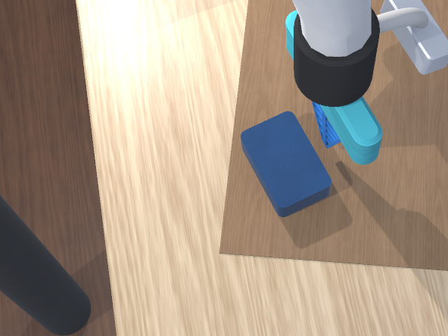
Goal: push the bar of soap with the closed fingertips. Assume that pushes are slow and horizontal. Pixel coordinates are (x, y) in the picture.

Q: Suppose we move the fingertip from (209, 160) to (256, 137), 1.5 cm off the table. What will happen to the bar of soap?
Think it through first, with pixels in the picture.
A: In the picture, it goes mostly right.
The center of mass is at (285, 163).
The push's line passes above the center of mass.
Pushing right, above the center of mass, turns it clockwise.
Answer: It slides, and turns clockwise by about 15° (seen from above).
